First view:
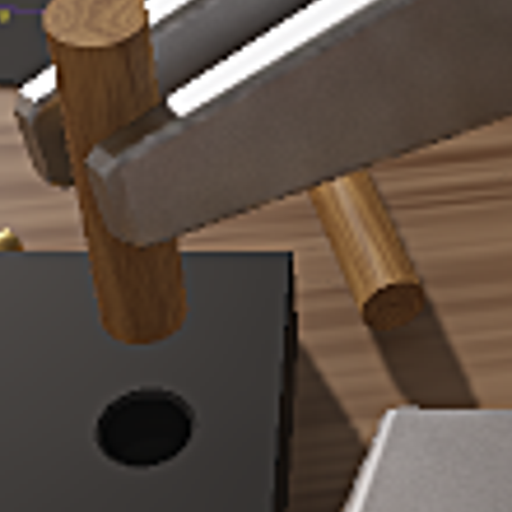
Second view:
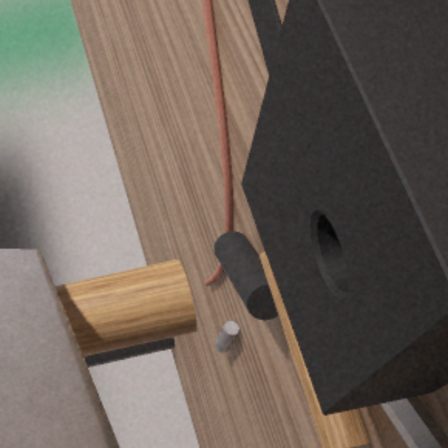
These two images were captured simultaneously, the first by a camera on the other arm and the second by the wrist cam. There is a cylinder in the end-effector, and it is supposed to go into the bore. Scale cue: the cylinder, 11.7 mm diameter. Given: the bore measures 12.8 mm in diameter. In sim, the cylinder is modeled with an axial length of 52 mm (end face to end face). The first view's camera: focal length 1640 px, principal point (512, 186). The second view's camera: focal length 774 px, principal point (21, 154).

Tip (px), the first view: (144, 311)
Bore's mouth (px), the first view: (146, 427)
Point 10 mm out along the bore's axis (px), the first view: (138, 384)
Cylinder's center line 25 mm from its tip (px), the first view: (122, 181)
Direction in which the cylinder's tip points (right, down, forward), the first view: [-0.05, 0.72, 0.70]
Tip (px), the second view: (186, 295)
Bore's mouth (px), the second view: (328, 254)
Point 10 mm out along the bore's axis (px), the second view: (267, 267)
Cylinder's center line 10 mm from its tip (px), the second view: (125, 308)
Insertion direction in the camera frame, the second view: [0.97, -0.22, -0.04]
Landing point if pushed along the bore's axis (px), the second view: (334, 262)
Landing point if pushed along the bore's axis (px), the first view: (161, 419)

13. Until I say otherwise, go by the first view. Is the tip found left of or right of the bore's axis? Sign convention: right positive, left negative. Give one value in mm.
+2.3

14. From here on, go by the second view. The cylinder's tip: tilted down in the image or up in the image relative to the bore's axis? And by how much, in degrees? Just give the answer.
0°

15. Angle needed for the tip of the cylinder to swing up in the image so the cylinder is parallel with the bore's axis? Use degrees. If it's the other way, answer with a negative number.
0

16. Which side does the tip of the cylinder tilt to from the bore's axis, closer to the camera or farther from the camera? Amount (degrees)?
0°

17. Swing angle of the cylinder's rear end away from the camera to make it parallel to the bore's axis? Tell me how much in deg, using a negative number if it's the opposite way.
0
